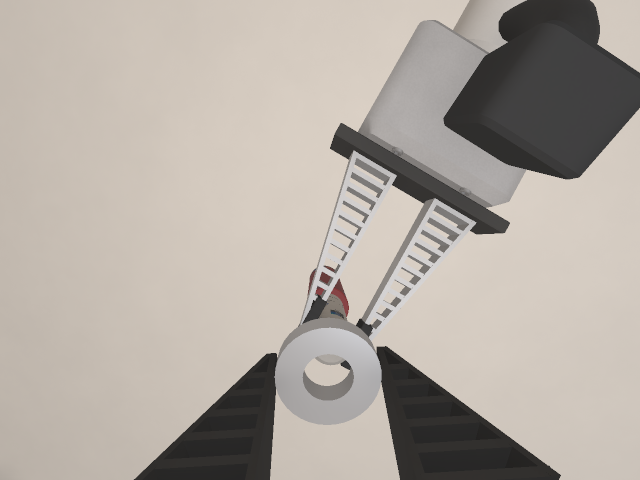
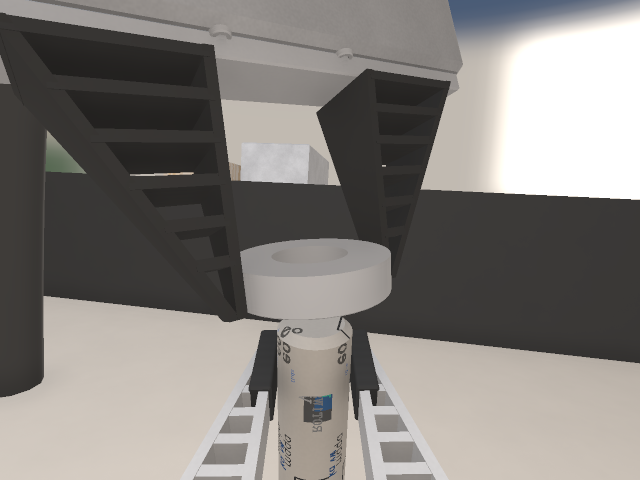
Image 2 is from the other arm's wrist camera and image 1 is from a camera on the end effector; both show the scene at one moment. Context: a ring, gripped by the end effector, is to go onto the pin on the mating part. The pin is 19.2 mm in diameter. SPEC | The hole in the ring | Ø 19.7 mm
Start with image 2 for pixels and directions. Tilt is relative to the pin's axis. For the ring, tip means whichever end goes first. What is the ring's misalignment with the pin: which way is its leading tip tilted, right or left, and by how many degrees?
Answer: Right, 4 degrees

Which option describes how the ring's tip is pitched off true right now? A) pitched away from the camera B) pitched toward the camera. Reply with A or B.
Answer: B

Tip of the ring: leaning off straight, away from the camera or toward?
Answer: Toward

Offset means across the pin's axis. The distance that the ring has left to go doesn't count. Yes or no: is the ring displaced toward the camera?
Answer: No

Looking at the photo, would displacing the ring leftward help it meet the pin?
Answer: No

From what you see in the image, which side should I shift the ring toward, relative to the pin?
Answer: The right

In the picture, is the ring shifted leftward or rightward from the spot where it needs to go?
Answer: It's shifted leftward.
